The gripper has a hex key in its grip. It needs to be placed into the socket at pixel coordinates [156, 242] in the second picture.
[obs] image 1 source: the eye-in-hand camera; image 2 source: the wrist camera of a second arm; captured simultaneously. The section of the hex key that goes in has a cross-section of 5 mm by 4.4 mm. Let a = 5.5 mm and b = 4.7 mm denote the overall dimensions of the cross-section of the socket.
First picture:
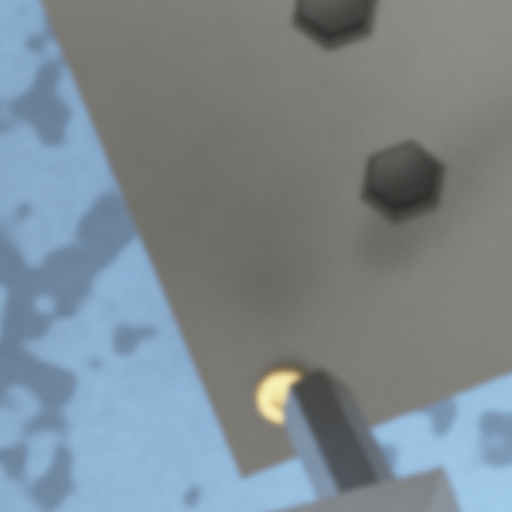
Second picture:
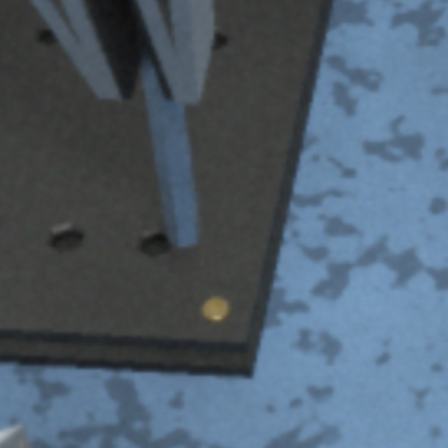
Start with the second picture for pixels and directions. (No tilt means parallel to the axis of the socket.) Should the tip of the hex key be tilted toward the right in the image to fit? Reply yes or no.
yes
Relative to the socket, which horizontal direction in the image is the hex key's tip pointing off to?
Left
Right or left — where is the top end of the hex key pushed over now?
It is pushed over to the right.
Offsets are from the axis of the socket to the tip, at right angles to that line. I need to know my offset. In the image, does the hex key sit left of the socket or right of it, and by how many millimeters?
Right of it, 4.3 mm
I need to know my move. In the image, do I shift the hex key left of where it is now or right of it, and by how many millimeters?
Left of it, 4.3 mm
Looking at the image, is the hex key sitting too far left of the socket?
No
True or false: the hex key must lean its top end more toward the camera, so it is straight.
True
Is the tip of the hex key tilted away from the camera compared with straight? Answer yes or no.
no
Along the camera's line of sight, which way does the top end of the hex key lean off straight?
Away from the camera
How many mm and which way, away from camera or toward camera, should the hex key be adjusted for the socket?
12.7 mm away from the camera.
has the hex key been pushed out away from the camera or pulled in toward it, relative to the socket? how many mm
pulled in toward the camera, 12.7 mm
